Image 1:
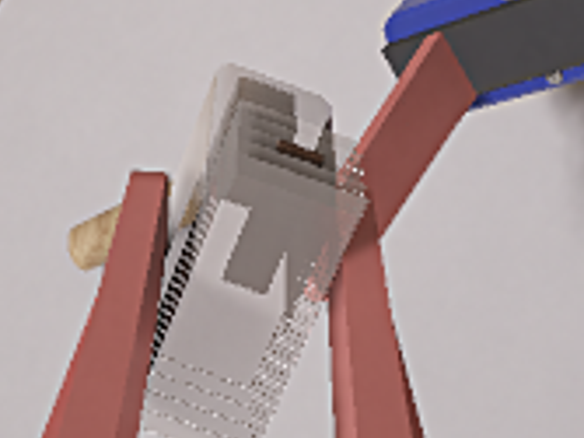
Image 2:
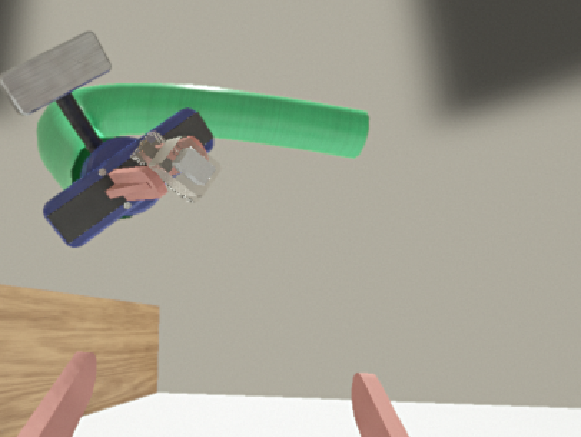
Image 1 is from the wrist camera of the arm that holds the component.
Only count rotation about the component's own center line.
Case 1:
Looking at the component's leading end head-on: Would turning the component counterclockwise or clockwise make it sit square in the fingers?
clockwise

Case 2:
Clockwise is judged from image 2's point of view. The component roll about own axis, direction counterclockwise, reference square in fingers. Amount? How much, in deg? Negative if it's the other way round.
17.6

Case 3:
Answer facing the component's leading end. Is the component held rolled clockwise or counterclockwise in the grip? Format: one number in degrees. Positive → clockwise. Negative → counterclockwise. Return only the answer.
-17.6

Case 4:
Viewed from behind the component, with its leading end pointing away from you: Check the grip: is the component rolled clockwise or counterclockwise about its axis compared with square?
clockwise

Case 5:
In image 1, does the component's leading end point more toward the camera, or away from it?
away
